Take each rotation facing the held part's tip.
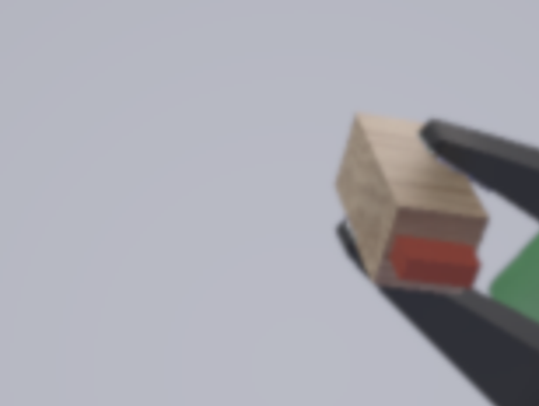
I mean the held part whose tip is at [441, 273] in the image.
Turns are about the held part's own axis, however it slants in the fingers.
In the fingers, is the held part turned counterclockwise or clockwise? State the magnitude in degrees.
24° counterclockwise
